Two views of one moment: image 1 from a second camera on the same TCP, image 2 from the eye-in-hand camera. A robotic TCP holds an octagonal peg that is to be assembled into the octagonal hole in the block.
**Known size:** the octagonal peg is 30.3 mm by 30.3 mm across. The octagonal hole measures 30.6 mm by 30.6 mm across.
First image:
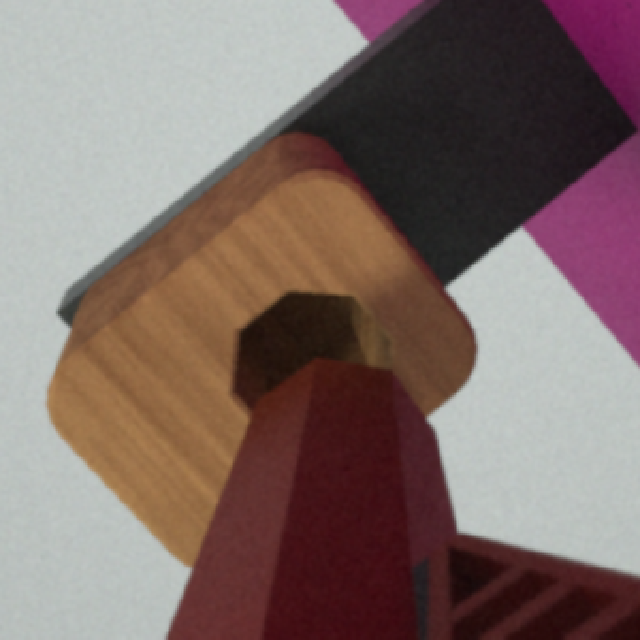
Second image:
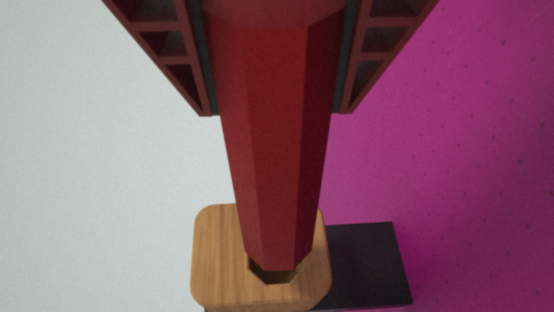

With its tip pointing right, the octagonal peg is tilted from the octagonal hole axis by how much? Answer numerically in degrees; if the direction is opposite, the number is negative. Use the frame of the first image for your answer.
+6

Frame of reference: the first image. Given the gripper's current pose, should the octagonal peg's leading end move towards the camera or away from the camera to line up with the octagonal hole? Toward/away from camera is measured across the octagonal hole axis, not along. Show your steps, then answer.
The first image: tip at (340, 452), octagonal hole at (313, 368)
The second image: tip at (278, 238), octagonal hole at (275, 254)
Let g be the gap along the axis, d the offset away from the first image's camera, and s the offset to the right in the first image
s ≈ 0.8 mm
In the first image it looks 14.5 mm out along the axis: 0.37 g + 0.93 d = 14.5
In the second image it looks 7.3 mm out along the axis: 0.25 g - 0.94 d - 0.24 s = 7.3
Solving: g = 35.5 mm, d = 1.5 mm
=> Towards

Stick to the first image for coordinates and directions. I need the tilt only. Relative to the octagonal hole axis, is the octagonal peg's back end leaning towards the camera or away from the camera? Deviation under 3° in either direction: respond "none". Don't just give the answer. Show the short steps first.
If it were straight, the octagonal peg would be seen about 26° from end-on
It's seen about 17° from end-on
Its back end leans 26 - 17 = 9° towards the camera, so its tip points away from the camera
=> Towards
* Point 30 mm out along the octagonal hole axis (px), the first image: (330, 431)
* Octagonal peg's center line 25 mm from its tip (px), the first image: (336, 506)
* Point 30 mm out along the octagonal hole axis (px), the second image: (277, 238)
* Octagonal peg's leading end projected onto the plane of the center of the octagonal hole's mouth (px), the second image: (276, 257)
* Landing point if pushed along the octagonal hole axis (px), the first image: (318, 373)

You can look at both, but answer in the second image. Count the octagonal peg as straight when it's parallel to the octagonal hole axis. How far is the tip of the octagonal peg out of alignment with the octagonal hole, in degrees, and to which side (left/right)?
2 degrees, right

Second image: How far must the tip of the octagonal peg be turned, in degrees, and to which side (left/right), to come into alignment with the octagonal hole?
2 degrees, left

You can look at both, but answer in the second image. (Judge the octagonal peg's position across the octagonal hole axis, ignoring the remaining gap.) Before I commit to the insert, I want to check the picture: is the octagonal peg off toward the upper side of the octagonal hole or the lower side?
It's off toward the lower side in the picture.

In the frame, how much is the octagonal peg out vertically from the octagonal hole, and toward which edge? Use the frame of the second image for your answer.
1.7 mm, toward the bottom edge
